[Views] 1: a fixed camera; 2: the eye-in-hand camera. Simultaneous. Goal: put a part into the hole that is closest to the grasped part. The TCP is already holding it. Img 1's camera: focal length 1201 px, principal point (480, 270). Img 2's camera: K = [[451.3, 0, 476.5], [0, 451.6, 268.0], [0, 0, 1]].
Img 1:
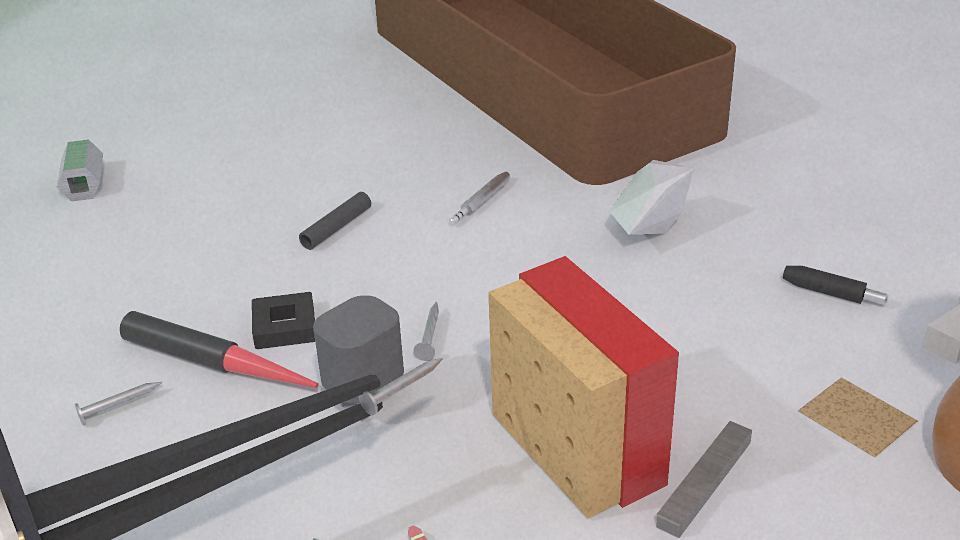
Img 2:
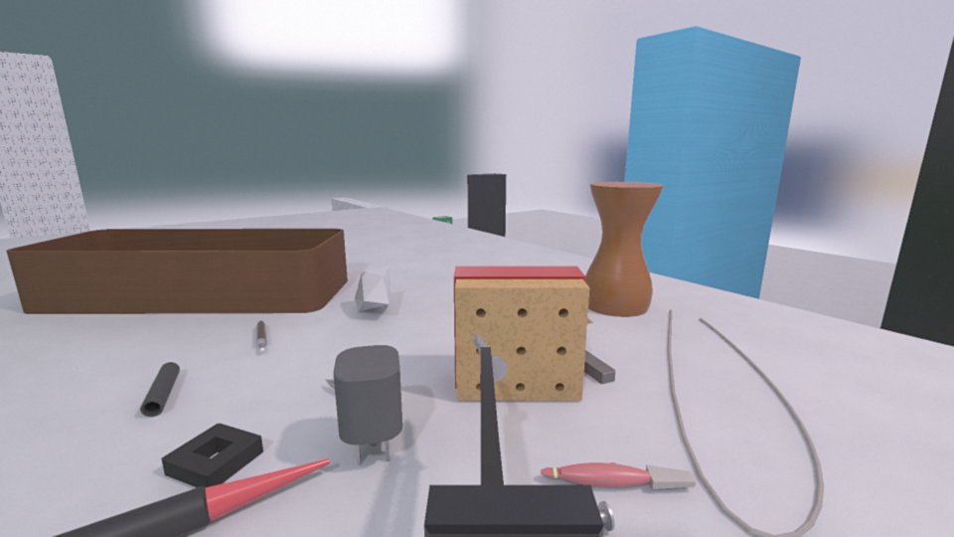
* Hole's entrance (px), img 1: (507, 337)
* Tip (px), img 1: (442, 358)
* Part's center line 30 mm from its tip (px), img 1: (381, 394)
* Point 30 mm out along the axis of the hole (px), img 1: (439, 364)
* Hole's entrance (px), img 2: (480, 313)
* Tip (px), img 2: (475, 334)
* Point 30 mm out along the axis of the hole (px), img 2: (481, 336)
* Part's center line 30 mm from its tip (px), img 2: (491, 362)
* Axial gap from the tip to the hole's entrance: 27.3 mm
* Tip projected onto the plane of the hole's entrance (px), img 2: (475, 313)
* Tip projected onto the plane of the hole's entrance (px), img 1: (503, 333)

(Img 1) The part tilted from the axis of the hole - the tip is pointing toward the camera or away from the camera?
Away

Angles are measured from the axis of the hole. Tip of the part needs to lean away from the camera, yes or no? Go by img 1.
No

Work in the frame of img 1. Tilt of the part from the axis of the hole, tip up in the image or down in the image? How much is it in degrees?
Up, 7°

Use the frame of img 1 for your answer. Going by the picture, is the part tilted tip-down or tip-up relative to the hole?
tip-up

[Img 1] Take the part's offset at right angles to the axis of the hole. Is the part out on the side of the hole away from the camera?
Yes
